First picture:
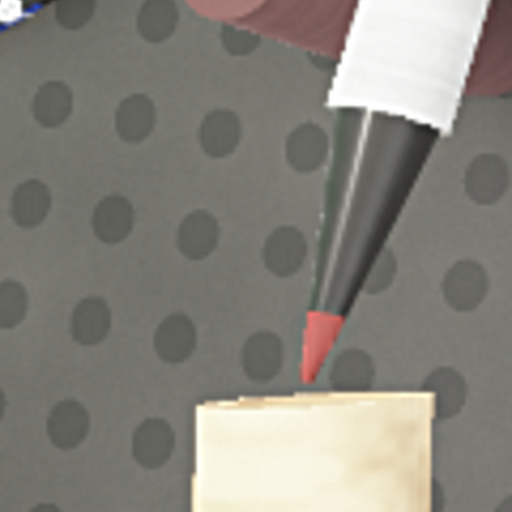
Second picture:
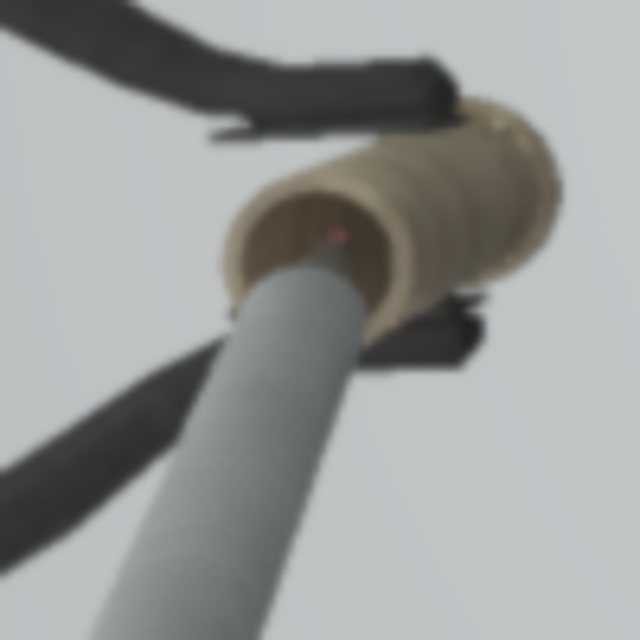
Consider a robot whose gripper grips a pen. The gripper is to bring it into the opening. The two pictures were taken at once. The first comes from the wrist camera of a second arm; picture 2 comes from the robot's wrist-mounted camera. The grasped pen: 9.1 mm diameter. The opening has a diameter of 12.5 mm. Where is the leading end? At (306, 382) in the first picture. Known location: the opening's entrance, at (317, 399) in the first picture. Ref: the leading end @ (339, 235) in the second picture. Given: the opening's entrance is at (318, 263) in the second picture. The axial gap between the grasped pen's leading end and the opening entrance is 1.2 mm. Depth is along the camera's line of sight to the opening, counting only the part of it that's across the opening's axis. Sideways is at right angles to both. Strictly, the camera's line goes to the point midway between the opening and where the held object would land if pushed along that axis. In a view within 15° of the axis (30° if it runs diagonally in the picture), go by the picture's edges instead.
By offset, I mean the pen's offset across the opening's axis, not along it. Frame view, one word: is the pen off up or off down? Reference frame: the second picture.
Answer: up
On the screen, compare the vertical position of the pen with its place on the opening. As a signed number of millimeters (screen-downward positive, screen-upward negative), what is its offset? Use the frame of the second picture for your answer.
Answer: -1.4 mm
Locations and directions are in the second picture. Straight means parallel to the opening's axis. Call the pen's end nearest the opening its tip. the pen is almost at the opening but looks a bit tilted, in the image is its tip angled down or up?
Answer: its tip is angled up.
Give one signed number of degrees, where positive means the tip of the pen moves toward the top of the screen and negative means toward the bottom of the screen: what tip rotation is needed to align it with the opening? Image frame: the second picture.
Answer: -14
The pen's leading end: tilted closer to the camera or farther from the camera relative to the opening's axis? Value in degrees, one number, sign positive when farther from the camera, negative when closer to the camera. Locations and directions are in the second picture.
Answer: 7
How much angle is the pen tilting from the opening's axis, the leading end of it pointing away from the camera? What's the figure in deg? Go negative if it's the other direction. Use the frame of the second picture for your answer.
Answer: 7
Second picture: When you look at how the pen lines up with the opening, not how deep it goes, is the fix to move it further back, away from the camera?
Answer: Yes
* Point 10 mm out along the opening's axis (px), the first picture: (321, 265)
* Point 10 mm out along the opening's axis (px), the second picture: (271, 287)
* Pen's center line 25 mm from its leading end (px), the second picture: (295, 343)
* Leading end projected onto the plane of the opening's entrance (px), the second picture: (344, 232)
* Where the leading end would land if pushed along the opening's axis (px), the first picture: (305, 398)
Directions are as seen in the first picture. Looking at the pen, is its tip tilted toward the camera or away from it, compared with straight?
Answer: toward
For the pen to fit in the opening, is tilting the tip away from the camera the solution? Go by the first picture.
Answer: Yes
